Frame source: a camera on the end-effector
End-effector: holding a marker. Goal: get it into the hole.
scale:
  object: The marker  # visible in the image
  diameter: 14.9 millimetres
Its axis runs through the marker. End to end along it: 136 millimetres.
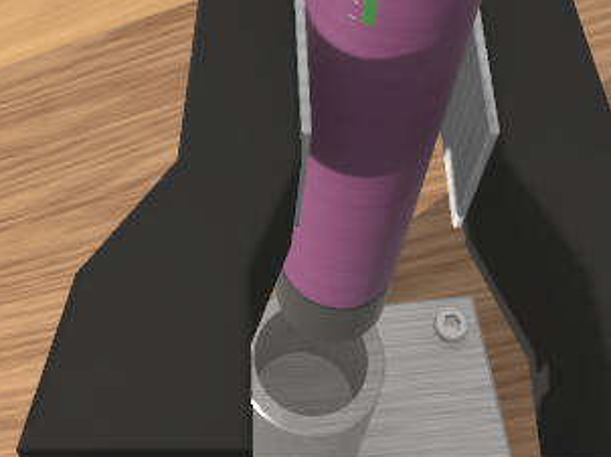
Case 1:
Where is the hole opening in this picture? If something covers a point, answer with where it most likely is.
[310, 357]

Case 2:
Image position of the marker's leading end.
[330, 291]

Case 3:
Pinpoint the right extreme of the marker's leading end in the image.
[377, 302]

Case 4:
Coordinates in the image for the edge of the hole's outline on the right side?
[367, 371]

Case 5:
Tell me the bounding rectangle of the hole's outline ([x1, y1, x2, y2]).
[254, 302, 368, 416]

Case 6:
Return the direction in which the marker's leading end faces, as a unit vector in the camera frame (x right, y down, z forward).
[0.00, 0.59, 0.81]

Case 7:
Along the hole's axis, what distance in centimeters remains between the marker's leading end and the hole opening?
0.62 cm

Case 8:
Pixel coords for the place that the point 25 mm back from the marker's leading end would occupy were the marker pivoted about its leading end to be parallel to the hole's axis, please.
[346, 212]

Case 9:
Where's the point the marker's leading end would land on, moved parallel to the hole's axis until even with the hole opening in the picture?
[326, 307]

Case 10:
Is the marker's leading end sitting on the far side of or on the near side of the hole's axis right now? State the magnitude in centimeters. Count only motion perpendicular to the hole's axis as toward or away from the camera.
0.74 cm to the far side

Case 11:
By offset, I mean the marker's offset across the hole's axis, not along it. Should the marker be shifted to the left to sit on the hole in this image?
Yes
